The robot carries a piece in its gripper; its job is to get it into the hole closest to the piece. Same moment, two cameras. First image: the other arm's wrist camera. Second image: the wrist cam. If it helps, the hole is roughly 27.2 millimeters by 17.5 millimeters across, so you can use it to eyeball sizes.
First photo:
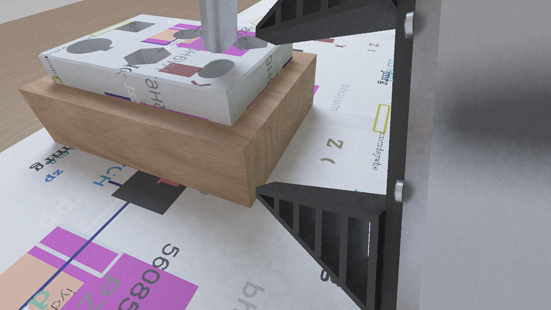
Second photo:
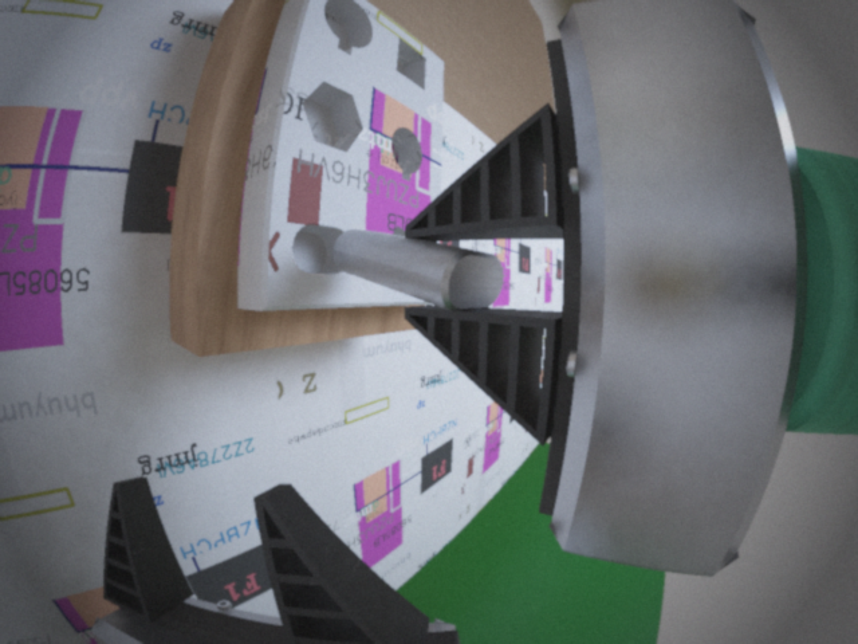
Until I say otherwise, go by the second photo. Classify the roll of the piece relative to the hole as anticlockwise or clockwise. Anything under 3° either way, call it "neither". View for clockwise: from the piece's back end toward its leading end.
neither
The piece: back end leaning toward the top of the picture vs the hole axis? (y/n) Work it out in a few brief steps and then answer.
Leading end at [362, 251]
50 mm back along its center line: [475, 282]
If it were straight, that would be at [495, 243]
The difference has a component of 35.9 px toward the bottom of the picture
At about 3.88 px/mm, that's 35.9 / 3.88 = 9.3 mm
Its back end leans asin(9.3 / 50) = 11° that way, so its leading end points toward the top of the picture
Answer: no
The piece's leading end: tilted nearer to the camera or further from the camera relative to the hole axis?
further
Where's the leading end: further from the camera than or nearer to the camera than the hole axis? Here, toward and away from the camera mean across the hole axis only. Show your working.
The second photo: leading end at [362, 251], hole at [324, 249]
The first photo: leading end at [220, 42], hole at [216, 68]
Let g be the gap along the axis, d the offset away from the second photo's camera, and s the offset downward in the second photo
s ≈ 2.1 mm
In the second photo it looks 13.3 mm out along the axis: 0.61 g + 0.79 d - 0.01 s = 13.3
In the first photo it looks 14.1 mm out along the axis: 0.92 g + 0.36 d - 0.18 s = 14.1
Solving: g = 13.1 mm, d = 6.8 mm
Answer: further
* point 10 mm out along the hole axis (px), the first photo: [214, 51]
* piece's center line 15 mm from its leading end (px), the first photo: [219, 18]
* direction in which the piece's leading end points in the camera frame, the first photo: [-0.12, 0.57, 0.81]
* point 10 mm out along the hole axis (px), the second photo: [341, 247]
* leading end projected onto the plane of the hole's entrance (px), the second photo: [338, 254]
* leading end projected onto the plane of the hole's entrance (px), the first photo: [223, 63]
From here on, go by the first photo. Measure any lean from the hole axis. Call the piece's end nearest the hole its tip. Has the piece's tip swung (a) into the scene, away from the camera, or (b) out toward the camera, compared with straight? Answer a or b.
a
